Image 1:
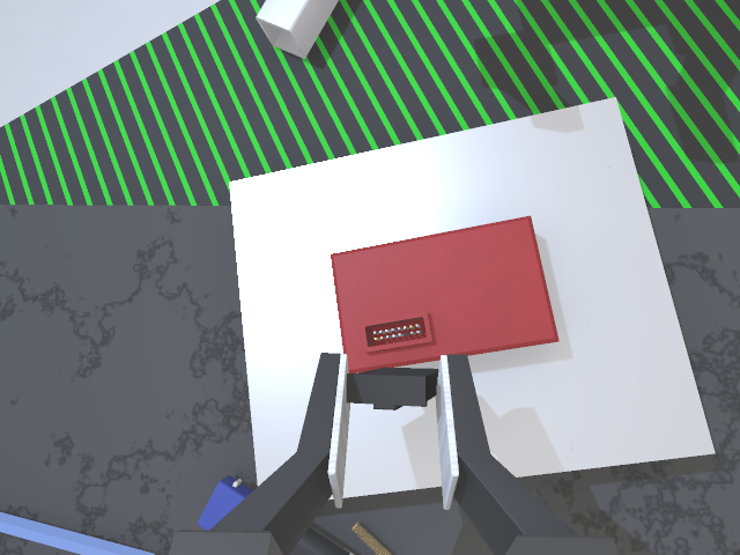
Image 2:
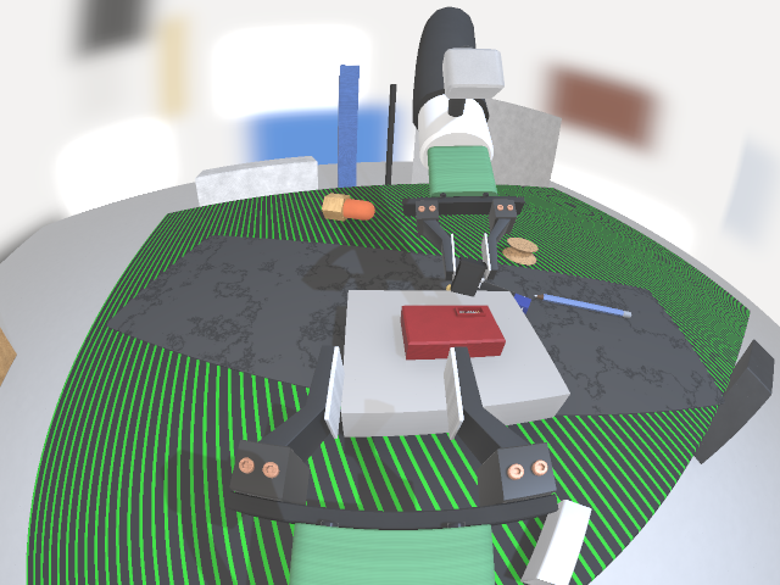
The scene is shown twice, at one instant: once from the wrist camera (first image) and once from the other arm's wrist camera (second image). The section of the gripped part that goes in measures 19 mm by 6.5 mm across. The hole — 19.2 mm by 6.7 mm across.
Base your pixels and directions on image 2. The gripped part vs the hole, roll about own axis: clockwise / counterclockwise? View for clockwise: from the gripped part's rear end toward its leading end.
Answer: Clockwise
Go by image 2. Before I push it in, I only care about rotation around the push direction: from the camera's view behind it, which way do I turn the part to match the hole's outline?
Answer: Counterclockwise
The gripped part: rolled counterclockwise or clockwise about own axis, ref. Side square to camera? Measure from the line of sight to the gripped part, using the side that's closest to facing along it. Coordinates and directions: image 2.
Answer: Counterclockwise
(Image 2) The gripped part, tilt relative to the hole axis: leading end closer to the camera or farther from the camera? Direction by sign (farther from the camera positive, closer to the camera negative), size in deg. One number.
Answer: -4
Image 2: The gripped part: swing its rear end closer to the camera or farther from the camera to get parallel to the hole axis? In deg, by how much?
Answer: 4 degrees closer
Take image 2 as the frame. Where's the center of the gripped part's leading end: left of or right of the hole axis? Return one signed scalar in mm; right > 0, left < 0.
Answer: -9.2
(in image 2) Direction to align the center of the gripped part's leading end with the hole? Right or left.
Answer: Right
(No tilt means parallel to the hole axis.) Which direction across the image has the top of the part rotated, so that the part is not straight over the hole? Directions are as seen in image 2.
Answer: Right
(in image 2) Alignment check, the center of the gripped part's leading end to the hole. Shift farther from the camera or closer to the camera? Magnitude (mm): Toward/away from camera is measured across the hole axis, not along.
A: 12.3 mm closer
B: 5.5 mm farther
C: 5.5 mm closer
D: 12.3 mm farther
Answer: A
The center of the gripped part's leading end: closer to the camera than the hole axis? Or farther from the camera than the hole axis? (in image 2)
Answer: Farther
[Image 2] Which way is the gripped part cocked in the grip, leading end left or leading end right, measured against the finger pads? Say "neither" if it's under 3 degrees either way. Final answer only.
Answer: Left
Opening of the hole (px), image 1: [395, 331]
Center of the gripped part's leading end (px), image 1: [412, 379]
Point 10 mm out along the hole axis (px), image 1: [390, 330]
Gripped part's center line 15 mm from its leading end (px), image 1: [398, 384]
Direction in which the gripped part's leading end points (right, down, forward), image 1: [0.31, 0.13, 0.94]
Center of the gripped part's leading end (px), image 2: [462, 292]
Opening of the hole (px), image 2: [470, 310]
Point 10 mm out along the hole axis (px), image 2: [473, 299]
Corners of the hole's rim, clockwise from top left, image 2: [457, 307], [481, 307], [483, 312], [459, 313]
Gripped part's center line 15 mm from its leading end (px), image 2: [468, 275]
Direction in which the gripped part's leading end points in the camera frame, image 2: [-0.21, 0.82, 0.54]
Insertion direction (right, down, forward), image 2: [-0.05, 0.82, 0.56]
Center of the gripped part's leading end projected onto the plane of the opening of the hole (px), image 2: [460, 298]
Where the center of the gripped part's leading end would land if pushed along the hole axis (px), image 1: [414, 377]
